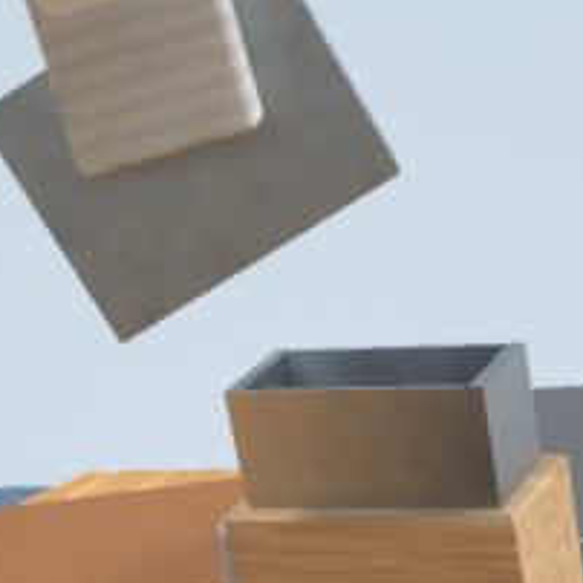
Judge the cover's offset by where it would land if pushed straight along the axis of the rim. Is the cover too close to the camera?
No.
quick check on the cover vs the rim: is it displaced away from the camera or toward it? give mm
away from the camera, 2 mm
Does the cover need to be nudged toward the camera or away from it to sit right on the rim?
Toward it
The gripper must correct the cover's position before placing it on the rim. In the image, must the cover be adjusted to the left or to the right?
To the right
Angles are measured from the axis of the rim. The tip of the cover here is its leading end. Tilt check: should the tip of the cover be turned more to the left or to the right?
left
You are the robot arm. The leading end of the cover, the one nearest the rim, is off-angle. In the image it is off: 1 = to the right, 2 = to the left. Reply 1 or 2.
1
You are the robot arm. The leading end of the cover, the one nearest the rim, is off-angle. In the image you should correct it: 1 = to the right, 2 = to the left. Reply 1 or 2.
2
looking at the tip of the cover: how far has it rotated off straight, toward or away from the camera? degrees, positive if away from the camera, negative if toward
-8°
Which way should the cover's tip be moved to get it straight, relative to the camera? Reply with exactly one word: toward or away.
away
